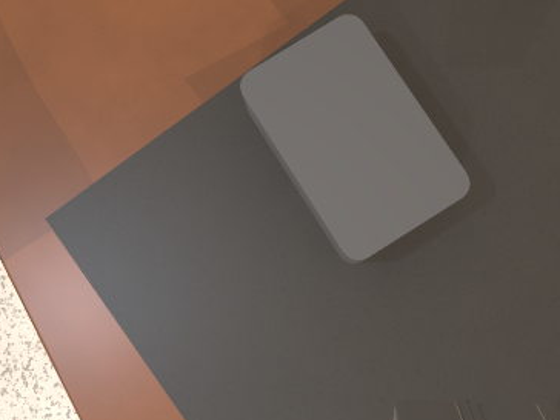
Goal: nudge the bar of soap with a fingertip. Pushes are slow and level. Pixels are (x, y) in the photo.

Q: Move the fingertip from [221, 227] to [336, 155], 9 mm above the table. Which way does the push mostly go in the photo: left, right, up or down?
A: right

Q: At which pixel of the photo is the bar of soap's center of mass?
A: [350, 142]

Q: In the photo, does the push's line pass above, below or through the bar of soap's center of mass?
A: Through it

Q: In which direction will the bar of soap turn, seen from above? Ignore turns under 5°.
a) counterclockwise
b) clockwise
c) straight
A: c
